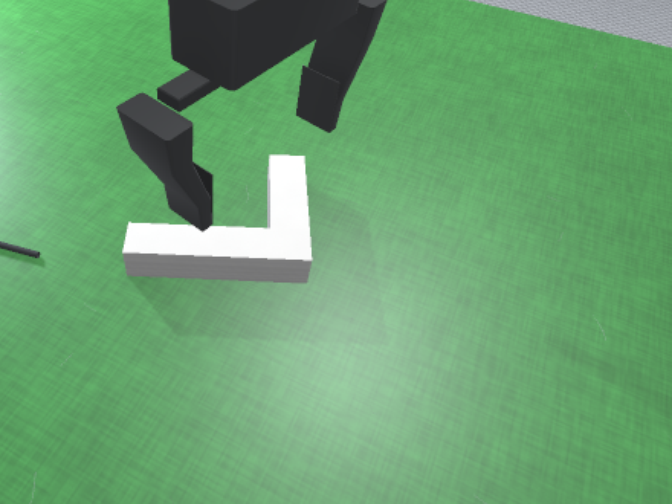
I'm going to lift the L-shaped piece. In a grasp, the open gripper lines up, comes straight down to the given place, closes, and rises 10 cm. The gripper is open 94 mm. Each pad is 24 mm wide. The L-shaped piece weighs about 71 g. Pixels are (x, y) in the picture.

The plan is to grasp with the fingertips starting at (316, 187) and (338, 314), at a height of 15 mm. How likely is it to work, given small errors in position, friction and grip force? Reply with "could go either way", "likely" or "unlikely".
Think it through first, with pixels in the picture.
Way in: a finger hits the L-shaped piece at (306, 179).
Answer: unlikely
